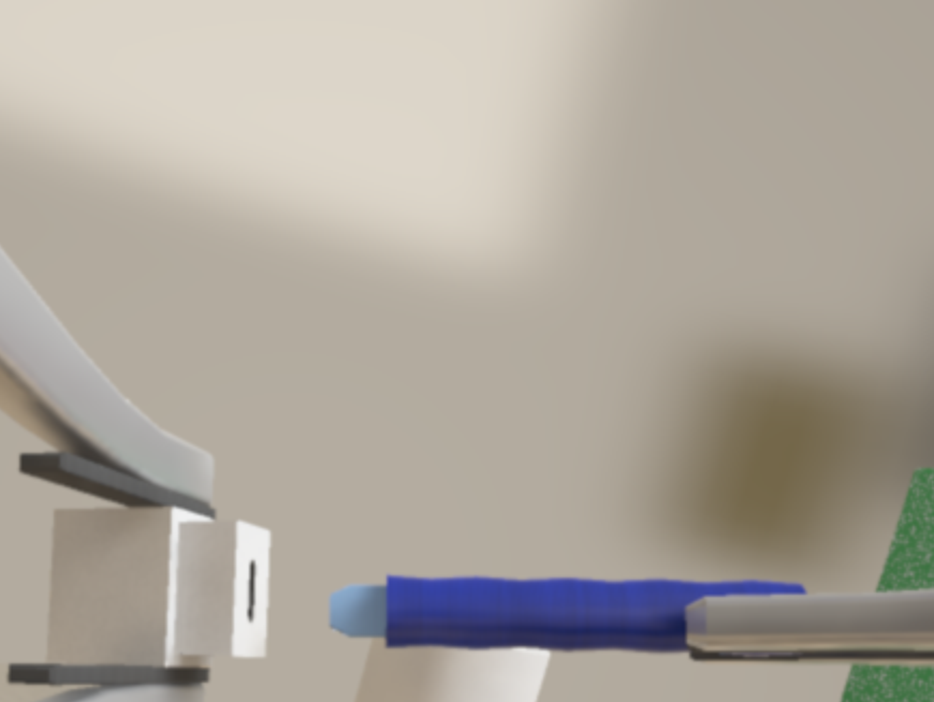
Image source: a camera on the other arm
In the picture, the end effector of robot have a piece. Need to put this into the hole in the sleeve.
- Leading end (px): (329, 610)
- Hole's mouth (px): (251, 591)
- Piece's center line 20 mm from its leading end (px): (500, 613)
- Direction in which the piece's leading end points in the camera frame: [-1.00, -0.01, 0.08]
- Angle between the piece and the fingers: 15°
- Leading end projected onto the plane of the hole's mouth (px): (254, 609)

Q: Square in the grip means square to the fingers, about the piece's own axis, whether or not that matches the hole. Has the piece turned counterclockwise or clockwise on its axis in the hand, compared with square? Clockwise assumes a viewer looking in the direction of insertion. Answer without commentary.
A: Clockwise

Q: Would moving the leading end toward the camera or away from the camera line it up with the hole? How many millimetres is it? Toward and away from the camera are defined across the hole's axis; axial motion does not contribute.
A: Toward, 0.9 mm

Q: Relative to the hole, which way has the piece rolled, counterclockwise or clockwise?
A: Clockwise

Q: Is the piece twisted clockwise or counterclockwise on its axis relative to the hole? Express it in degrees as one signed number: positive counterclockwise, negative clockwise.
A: -13

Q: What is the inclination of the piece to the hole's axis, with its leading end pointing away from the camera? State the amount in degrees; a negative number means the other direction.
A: -15

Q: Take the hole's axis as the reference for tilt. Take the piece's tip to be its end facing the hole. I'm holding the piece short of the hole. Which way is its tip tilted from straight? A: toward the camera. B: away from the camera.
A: A

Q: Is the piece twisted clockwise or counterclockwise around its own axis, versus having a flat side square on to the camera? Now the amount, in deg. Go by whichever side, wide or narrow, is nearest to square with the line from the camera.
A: Clockwise, 16°
